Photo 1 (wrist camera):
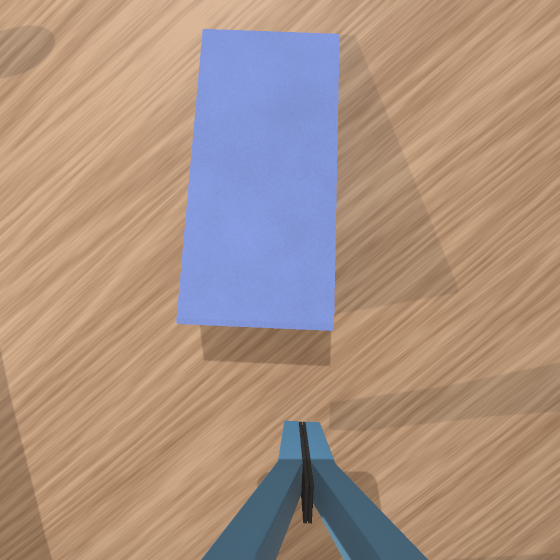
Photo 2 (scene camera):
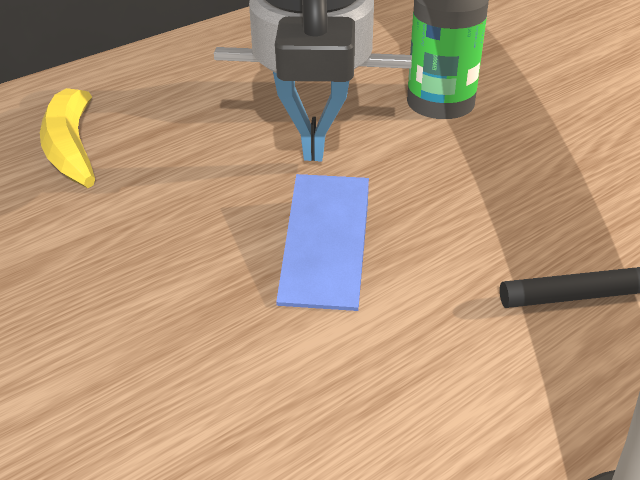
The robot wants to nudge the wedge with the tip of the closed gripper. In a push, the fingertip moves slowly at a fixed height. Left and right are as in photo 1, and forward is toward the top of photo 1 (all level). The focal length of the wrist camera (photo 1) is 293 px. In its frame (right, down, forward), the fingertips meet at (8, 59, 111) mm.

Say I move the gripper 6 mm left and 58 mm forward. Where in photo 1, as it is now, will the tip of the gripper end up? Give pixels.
(284, 282)

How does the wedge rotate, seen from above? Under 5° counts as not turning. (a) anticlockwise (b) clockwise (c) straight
c
